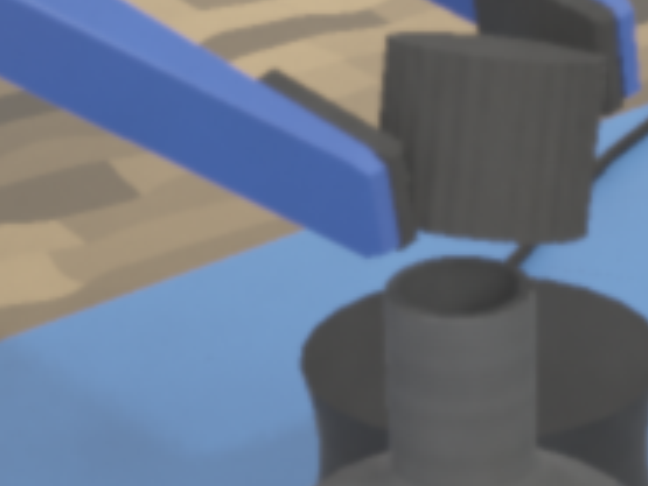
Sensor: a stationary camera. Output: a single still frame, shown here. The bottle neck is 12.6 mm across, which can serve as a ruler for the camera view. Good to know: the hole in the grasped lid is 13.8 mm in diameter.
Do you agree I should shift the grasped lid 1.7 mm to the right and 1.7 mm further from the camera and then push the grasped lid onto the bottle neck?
Not yet. That move goes the wrong way. Swing the grasped lid's top 7.0° to the left and 15.2° nearer to the camera, pivoting on its bottom. Move the grasped lid 1.7 mm to the left and 1.7 mm further from the camera. Then push it straight on.
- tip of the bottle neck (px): (459, 286)
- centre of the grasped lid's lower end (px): (478, 223)
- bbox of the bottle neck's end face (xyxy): [383, 253, 535, 319]
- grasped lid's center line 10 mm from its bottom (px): (491, 97)
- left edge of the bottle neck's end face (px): (383, 287)
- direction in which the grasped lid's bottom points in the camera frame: [-0.10, 0.93, 0.36]
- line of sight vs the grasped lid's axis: 81.2°
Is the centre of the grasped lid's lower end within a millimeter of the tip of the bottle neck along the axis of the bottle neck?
no
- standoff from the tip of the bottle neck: 6.2 mm
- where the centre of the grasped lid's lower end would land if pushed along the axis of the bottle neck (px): (480, 294)
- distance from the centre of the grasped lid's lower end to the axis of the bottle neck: 2.4 mm
